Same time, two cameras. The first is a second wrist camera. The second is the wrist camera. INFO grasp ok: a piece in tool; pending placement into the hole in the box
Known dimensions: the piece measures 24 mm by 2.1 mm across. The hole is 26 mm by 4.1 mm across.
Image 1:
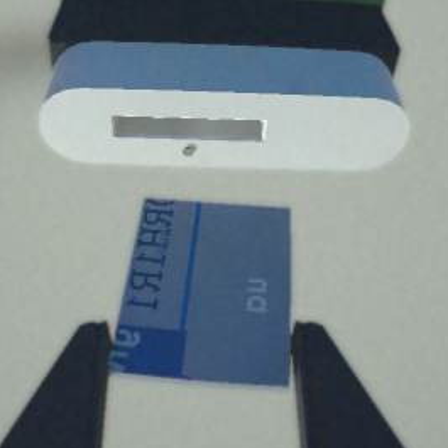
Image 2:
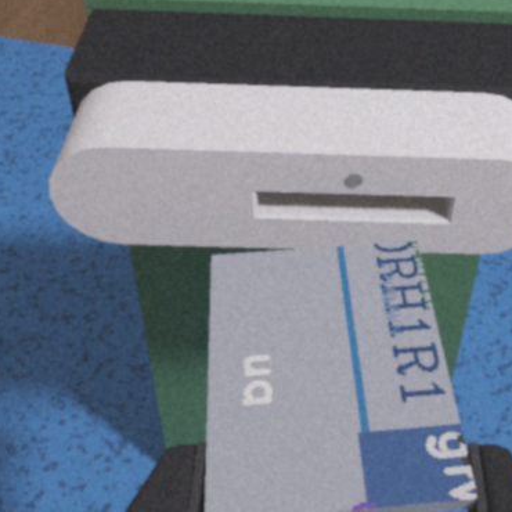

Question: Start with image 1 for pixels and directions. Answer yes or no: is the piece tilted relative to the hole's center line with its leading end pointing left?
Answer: No
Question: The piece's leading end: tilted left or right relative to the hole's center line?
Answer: Right
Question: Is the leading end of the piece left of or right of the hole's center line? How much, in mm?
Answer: Right, 4.7 mm
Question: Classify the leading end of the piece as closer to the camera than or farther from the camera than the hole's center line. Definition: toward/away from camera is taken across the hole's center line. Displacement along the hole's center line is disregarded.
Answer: Farther
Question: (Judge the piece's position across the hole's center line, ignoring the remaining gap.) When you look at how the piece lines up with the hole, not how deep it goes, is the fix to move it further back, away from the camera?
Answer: No
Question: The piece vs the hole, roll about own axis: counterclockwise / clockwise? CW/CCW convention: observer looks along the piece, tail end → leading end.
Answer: Counterclockwise
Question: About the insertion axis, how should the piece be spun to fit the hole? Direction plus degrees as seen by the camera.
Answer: CW 2°
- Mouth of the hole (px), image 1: (189, 128)
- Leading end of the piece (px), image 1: (217, 206)
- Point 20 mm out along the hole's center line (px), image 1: (187, 215)
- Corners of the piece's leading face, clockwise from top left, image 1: (144, 196), (290, 206), (289, 215), (145, 205)
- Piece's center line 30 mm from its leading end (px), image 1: (199, 370)
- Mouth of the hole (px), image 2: (353, 207)
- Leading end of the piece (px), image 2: (315, 253)
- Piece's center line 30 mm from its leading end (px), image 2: (340, 494)
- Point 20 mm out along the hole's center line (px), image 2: (355, 325)
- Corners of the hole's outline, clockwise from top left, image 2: (255, 193), (451, 199), (447, 221), (256, 215)
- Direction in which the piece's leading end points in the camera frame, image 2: [-0.10, -0.66, 0.75]
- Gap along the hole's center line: 13.4 mm
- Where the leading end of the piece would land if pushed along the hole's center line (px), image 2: (317, 178)
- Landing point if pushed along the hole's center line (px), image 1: (215, 150)
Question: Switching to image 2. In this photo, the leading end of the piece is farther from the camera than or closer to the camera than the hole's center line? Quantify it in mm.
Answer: Closer, 5.2 mm
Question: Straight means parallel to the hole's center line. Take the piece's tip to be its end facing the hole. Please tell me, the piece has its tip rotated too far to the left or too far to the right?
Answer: Too far to the left.
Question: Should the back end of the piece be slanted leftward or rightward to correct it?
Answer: It should be slanted leftward.
